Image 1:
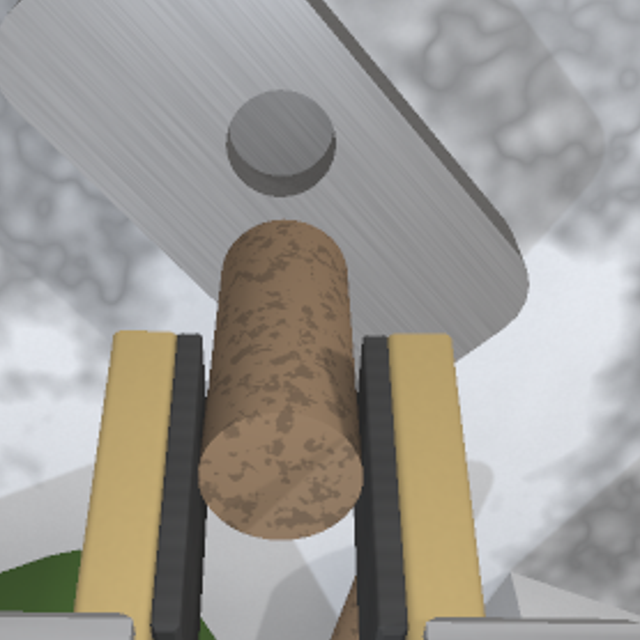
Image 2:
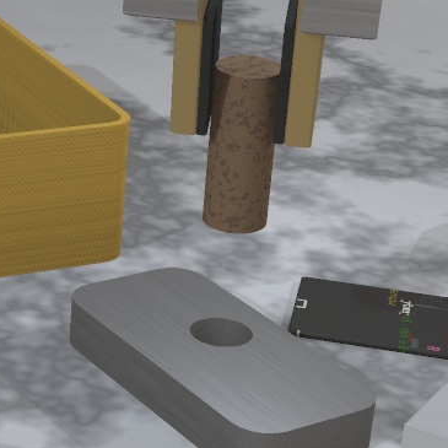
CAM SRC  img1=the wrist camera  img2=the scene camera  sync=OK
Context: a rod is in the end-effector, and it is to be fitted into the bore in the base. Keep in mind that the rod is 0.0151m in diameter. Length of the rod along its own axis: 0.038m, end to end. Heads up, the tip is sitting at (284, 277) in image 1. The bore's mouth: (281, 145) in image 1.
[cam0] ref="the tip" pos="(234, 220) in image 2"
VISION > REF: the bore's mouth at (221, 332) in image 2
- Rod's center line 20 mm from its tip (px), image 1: (282, 369)
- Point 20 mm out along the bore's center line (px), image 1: (279, 201)
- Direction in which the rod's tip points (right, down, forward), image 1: [0.02, -0.62, 0.79]
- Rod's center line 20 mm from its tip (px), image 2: (241, 141)
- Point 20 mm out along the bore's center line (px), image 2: (228, 258)
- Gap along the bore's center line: 32.1 mm
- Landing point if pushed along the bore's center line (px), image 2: (222, 340)
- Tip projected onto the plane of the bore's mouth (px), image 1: (285, 175)

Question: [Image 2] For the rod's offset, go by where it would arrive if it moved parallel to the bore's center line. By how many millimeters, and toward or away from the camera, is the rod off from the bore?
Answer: 4.5 mm toward the camera.

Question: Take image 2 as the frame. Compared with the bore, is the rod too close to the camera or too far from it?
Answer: Too close

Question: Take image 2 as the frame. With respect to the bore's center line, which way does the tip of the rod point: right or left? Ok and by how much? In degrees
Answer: 0°

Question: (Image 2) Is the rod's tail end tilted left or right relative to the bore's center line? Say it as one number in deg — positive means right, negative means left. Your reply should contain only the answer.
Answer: 0

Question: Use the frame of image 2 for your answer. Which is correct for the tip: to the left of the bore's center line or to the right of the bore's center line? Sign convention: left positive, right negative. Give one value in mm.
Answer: -0.4

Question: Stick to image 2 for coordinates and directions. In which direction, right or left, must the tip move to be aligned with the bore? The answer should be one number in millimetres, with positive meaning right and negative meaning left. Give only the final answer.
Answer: -0.4

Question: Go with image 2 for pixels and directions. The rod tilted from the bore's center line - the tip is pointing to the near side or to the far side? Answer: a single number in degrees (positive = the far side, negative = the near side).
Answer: 2

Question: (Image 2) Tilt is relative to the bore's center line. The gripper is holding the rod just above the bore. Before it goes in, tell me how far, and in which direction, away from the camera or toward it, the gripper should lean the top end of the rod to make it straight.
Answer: 2 degrees, away from the camera
